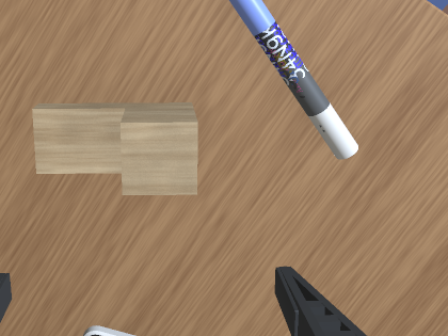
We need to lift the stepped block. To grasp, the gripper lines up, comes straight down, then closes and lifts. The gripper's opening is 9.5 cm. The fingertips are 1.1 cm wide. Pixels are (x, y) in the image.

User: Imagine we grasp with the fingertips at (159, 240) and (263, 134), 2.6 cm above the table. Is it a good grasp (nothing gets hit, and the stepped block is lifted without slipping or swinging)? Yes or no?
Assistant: No
